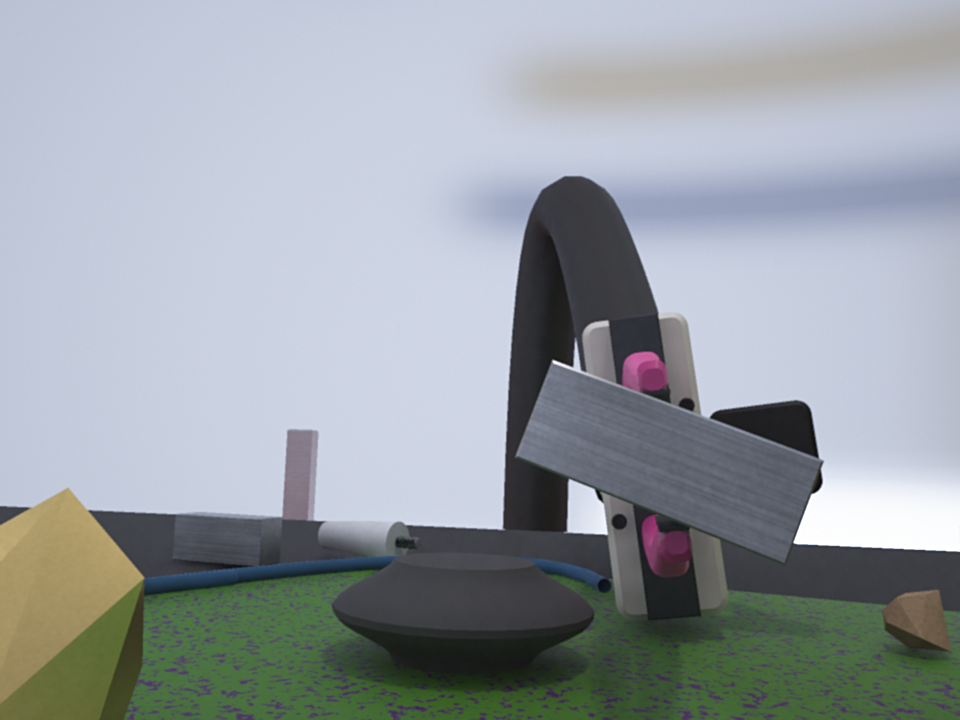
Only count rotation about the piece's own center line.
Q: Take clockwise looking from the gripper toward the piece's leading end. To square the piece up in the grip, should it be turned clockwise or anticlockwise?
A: clockwise
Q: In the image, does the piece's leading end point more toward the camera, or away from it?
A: toward
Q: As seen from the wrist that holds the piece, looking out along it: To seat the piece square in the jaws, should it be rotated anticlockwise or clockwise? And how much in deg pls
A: 28.0° clockwise
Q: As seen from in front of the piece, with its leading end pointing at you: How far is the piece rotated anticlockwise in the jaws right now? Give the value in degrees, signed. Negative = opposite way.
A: -28.0
